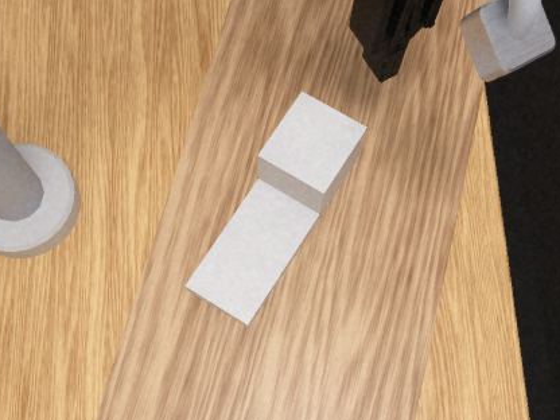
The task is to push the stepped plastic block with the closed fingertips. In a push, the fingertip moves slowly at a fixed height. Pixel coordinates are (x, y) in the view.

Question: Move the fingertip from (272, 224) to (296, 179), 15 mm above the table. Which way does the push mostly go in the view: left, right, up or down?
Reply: up

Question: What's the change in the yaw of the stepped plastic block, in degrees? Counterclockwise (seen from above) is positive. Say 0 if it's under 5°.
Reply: 0
